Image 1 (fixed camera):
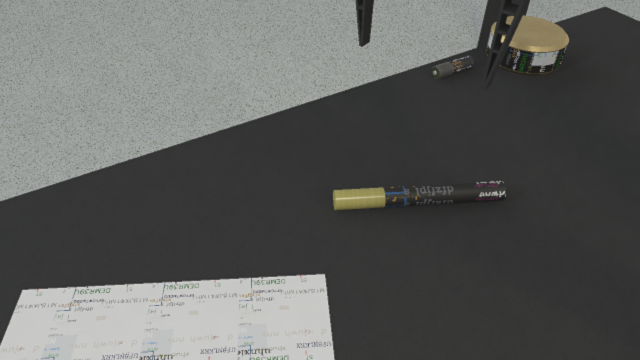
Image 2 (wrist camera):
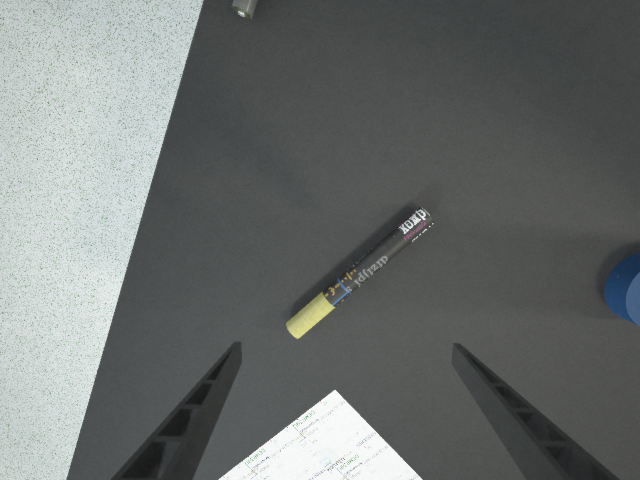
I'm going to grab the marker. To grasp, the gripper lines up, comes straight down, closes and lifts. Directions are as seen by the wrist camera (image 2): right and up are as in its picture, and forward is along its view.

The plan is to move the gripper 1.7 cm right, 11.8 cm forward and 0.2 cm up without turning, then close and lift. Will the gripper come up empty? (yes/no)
no

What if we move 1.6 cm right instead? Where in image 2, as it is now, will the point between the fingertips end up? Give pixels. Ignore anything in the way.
[383, 352]

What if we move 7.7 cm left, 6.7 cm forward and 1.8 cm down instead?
[218, 343]

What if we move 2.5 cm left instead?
[289, 352]

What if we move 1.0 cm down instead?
[346, 375]

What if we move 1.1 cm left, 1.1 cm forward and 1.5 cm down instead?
[321, 375]

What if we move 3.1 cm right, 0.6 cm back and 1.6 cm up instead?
[421, 319]

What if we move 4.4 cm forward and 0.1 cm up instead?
[340, 323]

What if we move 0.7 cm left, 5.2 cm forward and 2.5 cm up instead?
[328, 280]
